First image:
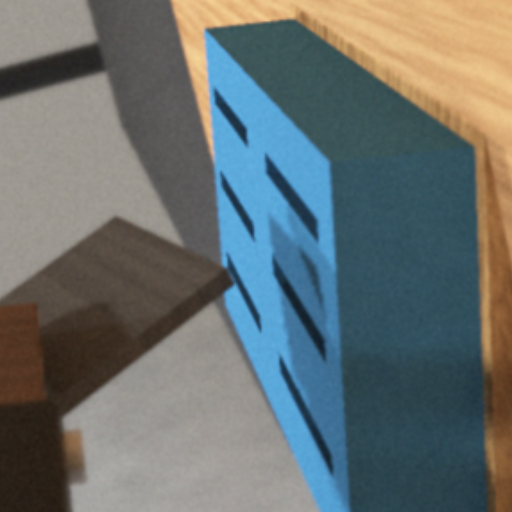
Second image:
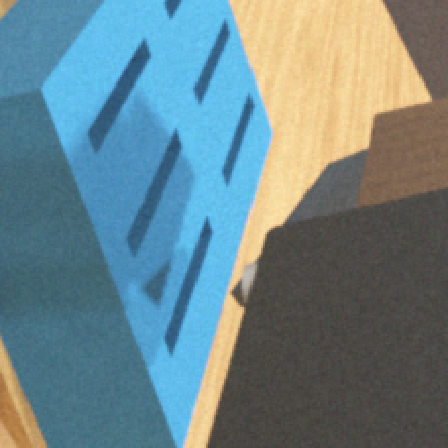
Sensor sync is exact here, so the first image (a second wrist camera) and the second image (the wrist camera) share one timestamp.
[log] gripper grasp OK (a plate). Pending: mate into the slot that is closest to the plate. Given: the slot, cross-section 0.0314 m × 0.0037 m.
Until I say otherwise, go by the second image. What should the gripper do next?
Swing the plate's tail end 5° toward the bottom of the picture and 32° further from the camera, pivoting on its leading end. Move the plate 4.2 mm toward the bottom of the picture and 4.2 mm further from the camera. Then slide it straight in.
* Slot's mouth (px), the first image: (289, 194)
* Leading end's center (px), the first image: (171, 246)
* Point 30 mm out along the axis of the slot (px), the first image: (86, 215)
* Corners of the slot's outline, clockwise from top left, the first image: (264, 151), (317, 219), (319, 245), (266, 173)
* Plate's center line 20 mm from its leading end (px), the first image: (64, 326)
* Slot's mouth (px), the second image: (190, 281)
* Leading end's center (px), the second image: (286, 231)
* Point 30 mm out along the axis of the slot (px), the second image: (369, 241)
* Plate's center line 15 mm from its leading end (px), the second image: (352, 206)
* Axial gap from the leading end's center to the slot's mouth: 18.1 mm
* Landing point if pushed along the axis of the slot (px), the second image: (177, 255)
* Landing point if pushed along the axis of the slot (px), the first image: (293, 234)

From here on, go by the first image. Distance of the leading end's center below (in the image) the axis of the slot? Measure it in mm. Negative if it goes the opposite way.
5.8

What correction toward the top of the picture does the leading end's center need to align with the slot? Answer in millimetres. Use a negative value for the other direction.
5.8

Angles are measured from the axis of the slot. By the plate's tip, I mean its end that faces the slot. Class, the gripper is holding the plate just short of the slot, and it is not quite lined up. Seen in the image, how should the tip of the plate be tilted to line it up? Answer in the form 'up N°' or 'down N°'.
down 28°

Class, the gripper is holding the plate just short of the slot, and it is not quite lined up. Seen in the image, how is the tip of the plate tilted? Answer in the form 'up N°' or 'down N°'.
up 28°
